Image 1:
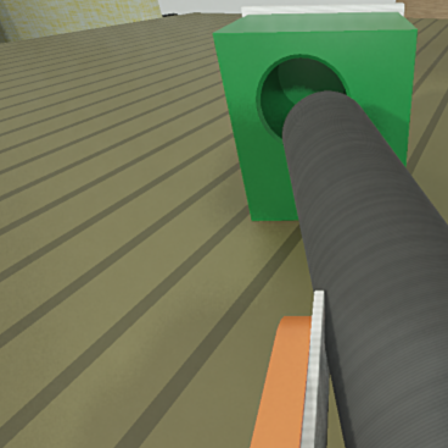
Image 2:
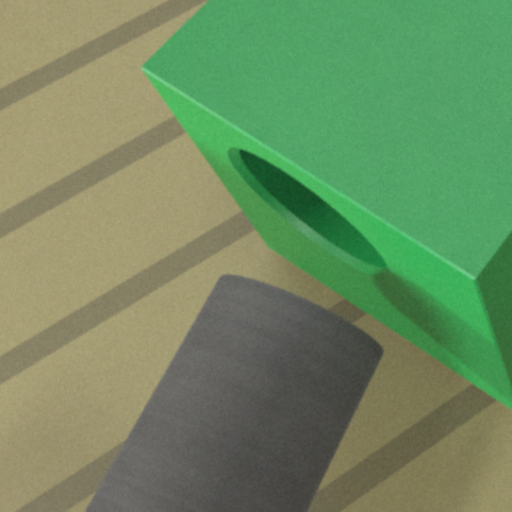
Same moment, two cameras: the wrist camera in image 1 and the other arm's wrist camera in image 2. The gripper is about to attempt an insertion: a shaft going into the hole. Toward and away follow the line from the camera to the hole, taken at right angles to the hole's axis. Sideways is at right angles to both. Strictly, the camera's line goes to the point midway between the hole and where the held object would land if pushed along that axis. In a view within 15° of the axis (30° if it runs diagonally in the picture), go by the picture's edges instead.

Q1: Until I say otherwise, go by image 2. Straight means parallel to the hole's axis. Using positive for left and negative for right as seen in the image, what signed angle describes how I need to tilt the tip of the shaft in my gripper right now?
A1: -12°
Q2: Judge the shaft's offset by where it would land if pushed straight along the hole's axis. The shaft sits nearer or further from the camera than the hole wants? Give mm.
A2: Further, 1.8 mm.
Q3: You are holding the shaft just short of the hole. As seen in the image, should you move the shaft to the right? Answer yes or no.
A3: No
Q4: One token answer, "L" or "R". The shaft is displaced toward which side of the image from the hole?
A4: R
